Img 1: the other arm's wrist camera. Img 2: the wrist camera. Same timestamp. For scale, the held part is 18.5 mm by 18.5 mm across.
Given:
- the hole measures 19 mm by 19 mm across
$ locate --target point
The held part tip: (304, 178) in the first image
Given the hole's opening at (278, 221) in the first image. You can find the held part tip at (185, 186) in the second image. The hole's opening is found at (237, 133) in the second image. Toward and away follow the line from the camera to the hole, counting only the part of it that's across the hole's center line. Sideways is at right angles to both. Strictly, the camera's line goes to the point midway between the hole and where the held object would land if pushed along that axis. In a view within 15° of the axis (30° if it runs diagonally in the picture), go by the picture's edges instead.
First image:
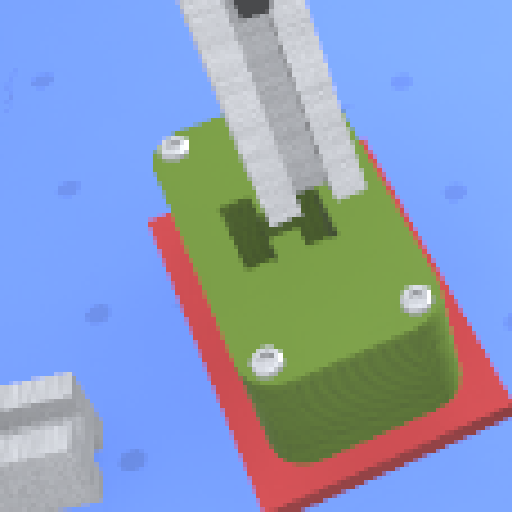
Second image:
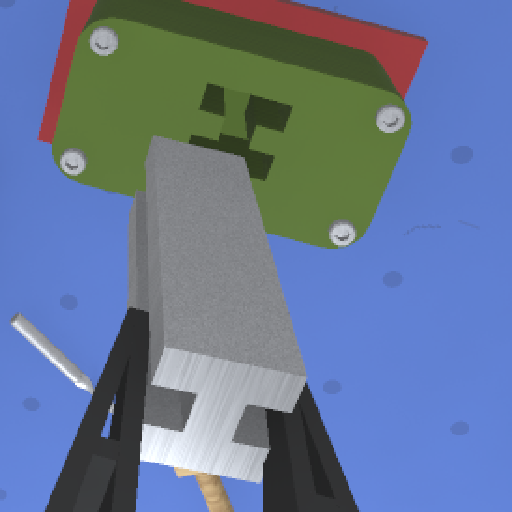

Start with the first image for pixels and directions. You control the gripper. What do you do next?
Tilt the held part's back end 5° to the near side, pivoting on its leading end. Move the held part 7.4 mm left and 8.7 mm to the far side. Then guide it straight in.
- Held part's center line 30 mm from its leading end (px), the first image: (256, 46)
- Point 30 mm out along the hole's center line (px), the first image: (237, 109)
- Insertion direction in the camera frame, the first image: [0.05, 0.62, 0.78]
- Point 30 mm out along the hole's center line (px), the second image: (243, 203)
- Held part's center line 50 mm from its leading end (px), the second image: (207, 365)
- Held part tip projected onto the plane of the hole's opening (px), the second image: (187, 148)
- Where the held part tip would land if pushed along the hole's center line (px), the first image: (325, 240)
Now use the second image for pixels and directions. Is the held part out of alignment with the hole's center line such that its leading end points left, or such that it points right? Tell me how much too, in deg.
Left, 5°
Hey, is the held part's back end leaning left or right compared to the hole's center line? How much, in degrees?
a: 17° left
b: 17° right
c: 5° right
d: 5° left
c
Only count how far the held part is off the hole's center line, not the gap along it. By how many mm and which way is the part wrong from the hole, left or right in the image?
10.9 mm left
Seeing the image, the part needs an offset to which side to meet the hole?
The right
